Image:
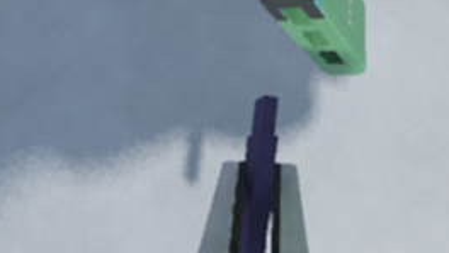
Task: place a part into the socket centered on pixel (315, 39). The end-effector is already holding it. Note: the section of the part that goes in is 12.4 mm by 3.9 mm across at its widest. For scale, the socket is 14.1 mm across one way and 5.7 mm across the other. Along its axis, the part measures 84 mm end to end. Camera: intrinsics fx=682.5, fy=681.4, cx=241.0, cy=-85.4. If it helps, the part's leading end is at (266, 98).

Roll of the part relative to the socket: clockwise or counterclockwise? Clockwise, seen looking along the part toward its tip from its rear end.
clockwise
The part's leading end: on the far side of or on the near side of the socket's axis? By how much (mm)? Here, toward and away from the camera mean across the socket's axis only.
near side, 1 mm
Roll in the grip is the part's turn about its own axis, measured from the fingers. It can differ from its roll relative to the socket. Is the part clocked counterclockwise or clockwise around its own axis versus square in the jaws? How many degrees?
clockwise, 14°
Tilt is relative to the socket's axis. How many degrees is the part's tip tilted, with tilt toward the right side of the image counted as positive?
4°
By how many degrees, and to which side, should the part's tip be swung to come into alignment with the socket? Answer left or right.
4 degrees, left
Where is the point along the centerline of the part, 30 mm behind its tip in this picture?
(253, 213)
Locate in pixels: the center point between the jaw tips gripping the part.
(259, 168)
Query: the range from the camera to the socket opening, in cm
20.6 cm
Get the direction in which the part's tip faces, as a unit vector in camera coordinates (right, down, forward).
[0.13, -0.91, 0.40]
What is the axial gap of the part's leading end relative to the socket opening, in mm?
18 mm
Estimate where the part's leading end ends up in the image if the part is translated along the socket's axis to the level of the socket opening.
(269, 35)
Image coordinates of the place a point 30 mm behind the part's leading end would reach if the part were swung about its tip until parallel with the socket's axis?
(260, 213)
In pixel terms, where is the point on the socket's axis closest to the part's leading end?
(314, 102)
